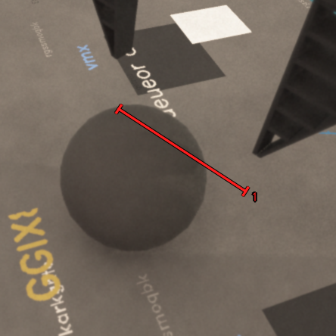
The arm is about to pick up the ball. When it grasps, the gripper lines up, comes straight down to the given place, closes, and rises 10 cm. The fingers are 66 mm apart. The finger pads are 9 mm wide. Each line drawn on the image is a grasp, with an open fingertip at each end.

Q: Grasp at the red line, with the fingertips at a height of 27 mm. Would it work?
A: No.
